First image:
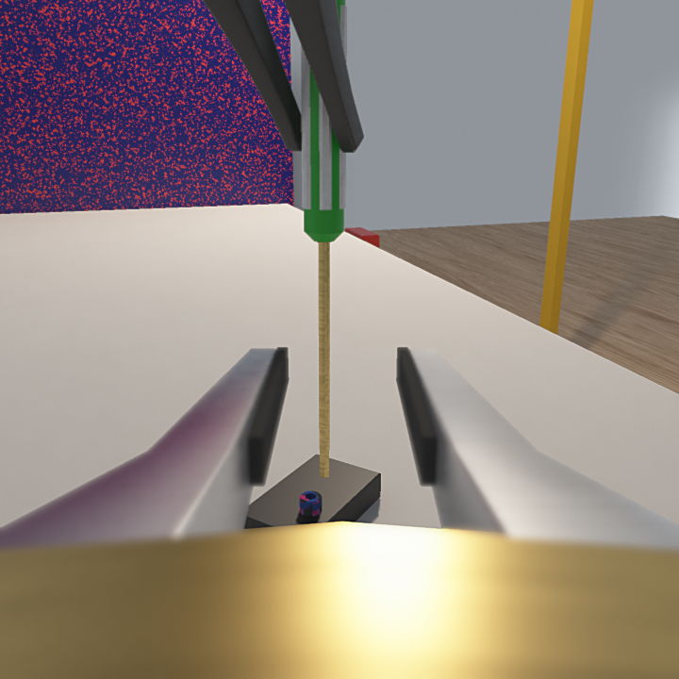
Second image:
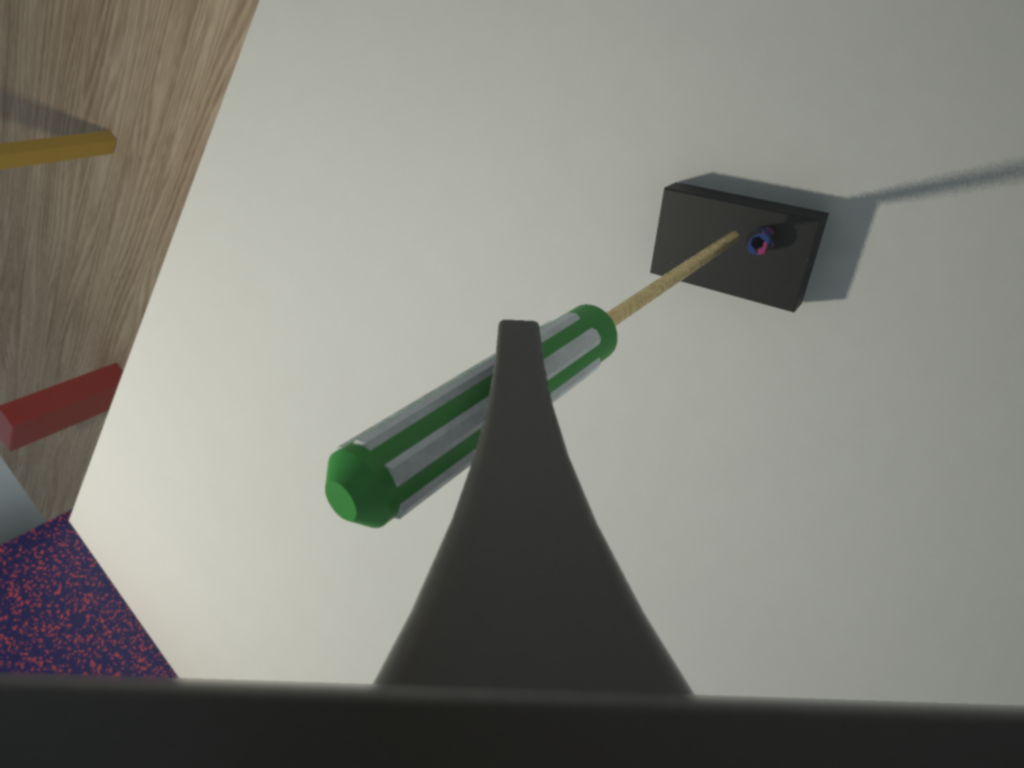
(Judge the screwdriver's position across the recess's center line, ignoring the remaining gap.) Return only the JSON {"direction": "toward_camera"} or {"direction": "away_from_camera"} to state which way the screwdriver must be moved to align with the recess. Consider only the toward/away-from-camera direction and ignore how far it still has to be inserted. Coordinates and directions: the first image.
{"direction": "toward_camera"}
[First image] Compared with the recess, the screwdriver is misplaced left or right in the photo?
Right
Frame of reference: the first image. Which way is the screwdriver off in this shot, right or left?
It's off to the right.
